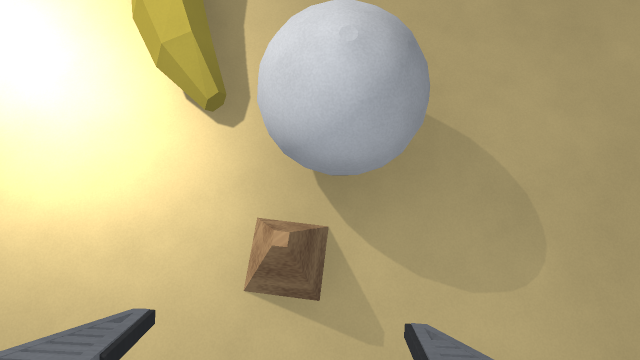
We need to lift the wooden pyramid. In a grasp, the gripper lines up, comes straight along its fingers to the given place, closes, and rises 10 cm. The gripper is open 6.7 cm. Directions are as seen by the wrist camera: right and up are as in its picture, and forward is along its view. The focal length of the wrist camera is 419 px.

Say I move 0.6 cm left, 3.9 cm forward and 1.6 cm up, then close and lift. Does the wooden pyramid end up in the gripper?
Yes.

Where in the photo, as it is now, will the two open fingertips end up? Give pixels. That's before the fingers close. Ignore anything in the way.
[180, 236] and [365, 246]

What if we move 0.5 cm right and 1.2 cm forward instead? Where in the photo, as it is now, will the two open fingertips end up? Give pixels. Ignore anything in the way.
[189, 303] and [413, 315]

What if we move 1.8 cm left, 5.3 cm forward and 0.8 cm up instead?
[163, 251] and [331, 260]

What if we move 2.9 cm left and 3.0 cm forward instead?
[106, 287] and [301, 298]
